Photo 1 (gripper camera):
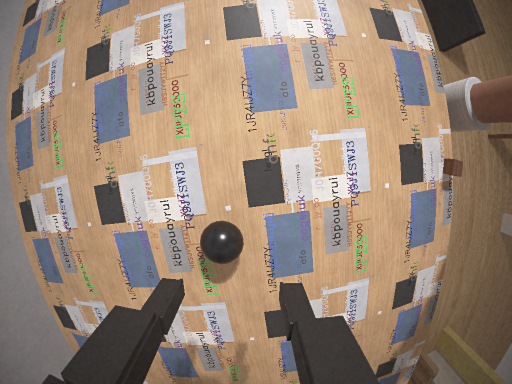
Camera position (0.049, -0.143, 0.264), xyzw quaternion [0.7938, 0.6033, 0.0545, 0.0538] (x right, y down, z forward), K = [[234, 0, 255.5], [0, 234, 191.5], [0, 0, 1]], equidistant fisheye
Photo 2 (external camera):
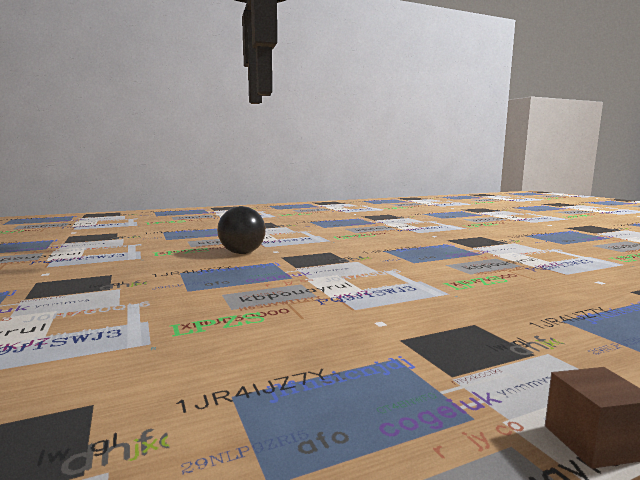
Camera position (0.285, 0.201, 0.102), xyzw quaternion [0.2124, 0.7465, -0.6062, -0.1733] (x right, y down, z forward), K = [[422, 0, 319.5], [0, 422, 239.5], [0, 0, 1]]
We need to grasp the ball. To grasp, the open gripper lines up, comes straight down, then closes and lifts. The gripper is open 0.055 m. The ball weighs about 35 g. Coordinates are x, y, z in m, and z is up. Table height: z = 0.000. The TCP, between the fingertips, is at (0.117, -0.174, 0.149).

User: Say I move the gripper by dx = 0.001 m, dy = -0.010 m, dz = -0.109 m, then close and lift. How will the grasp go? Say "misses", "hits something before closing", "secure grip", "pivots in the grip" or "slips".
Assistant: slips

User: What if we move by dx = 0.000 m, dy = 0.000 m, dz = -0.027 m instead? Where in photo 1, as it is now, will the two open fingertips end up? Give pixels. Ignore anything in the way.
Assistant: (194, 266) and (274, 268)

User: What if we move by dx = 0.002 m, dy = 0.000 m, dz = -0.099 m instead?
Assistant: (211, 234) and (267, 236)

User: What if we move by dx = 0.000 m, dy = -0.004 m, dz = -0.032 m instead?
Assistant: (190, 264) and (269, 267)

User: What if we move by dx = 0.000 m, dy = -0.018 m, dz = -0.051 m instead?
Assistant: (180, 257) and (249, 260)

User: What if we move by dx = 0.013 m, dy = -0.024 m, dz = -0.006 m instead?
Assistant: (161, 303) and (245, 310)

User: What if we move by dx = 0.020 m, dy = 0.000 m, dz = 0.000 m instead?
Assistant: (196, 312) and (286, 315)

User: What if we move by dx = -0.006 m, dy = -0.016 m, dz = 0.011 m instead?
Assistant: (150, 292) and (249, 299)

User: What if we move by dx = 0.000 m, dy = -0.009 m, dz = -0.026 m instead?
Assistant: (181, 269) and (261, 273)
